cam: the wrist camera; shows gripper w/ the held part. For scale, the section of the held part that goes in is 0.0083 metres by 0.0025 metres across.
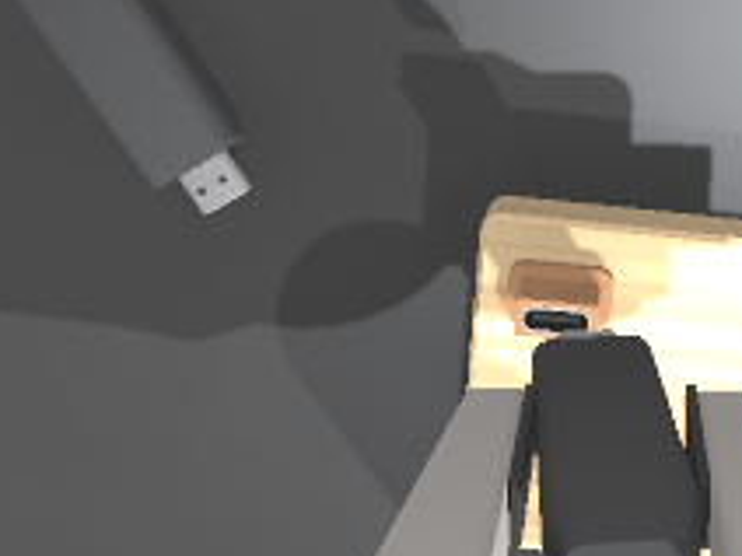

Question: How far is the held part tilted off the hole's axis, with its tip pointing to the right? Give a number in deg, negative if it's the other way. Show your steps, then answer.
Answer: Tip at (587, 338)
30 mm back along its center line: (611, 465)
If it were straight, that would be at (578, 468)
The difference has a component of 32.6 px to the right
At about 9.7 px/mm, that's 32.6 / 9.7 = 3.4 mm
Its back end leans asin(3.4 / 30) = 7° that way, so its tip points to the left
=> -7

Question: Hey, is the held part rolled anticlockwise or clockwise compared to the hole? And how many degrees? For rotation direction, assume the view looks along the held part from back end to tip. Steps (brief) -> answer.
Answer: Across its tip, its midline runs from (556, 339) to (617, 336)
Matched to the hole, that would run from (556, 336) to (617, 339)
So it's rolled about 5° anticlockwise
=> Anticlockwise, 5°

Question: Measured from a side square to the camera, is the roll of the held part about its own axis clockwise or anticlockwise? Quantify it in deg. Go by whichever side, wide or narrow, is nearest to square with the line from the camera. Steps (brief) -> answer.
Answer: Across its tip, its midline runs from (556, 339) to (617, 336)
Square to the camera, that would run from (556, 344) to (617, 331)
So it's rolled about 10° clockwise
=> Clockwise, 10°
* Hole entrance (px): (556, 321)
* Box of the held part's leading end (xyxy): [556, 328, 617, 347]
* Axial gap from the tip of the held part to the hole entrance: 4.7 mm
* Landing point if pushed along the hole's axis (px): (588, 322)
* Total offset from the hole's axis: 4.4 mm
